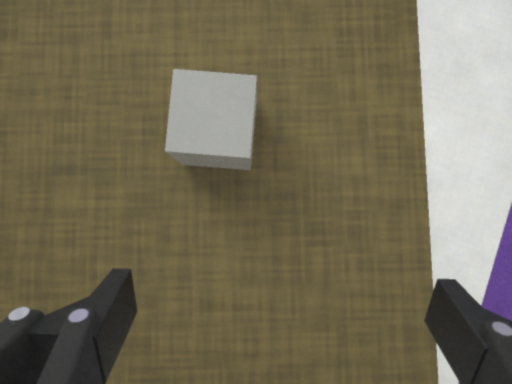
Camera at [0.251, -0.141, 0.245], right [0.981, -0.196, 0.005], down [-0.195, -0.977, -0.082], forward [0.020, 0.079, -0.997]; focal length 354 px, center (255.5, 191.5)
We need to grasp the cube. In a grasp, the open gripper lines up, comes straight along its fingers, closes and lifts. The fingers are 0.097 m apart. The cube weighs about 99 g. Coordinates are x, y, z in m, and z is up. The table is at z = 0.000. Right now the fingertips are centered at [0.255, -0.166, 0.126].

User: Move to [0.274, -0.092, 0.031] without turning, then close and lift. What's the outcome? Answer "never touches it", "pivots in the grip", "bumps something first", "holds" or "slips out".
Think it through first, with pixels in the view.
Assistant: Open fingertips: [197, 133] and [355, 138]
Their height above the table: 0.031 m
Way in: a finger hits the cube at [191, 152].
Answer: bumps something first
